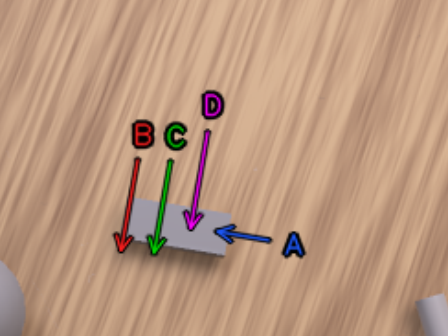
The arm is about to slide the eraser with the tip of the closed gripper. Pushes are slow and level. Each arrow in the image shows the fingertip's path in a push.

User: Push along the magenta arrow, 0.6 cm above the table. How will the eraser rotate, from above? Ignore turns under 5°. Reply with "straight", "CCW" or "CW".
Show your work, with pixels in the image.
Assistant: The push goes from (207, 131) to (190, 228).
In the image, it goes mostly down.
The center of mass is at (176, 227).
The push's line passes right of the center of mass.
Pushing down, right of the center of mass, turns it clockwise.
Answer: CW
